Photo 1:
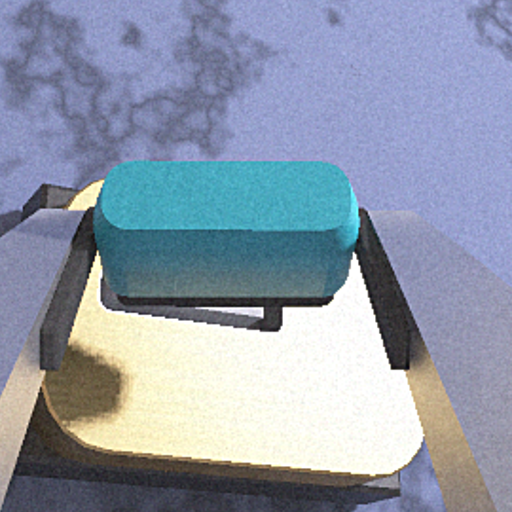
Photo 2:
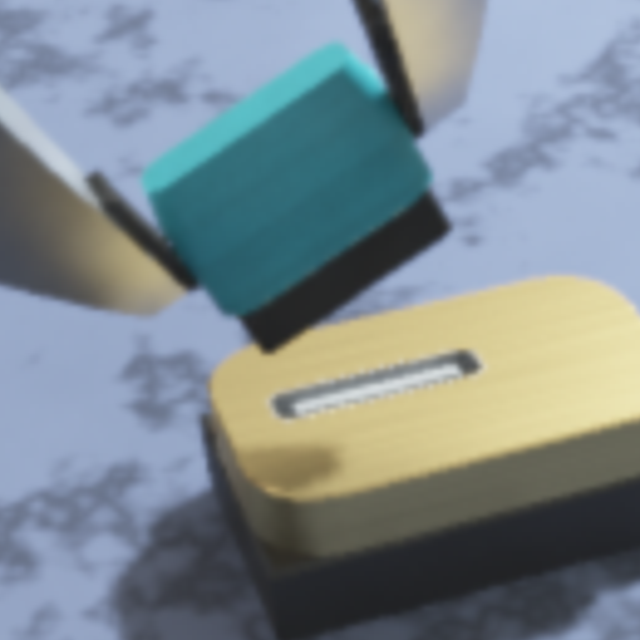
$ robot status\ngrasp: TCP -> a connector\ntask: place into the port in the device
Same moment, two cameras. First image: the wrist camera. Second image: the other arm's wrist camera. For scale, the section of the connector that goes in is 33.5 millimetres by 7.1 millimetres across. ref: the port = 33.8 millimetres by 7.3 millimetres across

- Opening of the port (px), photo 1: [194, 299]
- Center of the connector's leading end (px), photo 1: [226, 284]
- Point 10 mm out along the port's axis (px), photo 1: [218, 284]
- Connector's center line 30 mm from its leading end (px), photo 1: [226, 196]
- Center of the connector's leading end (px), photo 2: [354, 286]
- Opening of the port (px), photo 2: [377, 383]
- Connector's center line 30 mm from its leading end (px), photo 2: [246, 120]
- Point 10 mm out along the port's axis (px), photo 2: [372, 329]
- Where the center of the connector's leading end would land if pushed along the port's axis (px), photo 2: [365, 398]
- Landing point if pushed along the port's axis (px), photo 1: [178, 315]
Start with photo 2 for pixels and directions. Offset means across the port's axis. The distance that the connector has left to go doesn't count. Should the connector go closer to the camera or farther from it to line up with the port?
Farther
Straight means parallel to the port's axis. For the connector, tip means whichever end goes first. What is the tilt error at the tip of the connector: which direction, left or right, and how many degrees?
Right, 24.4°
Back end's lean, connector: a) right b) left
b
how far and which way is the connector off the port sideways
2.0 mm left
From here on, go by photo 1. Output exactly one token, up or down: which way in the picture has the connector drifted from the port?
down
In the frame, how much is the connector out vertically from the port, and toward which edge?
2.9 mm, toward the bottom edge
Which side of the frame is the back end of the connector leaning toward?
Left
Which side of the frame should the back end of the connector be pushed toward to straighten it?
Right
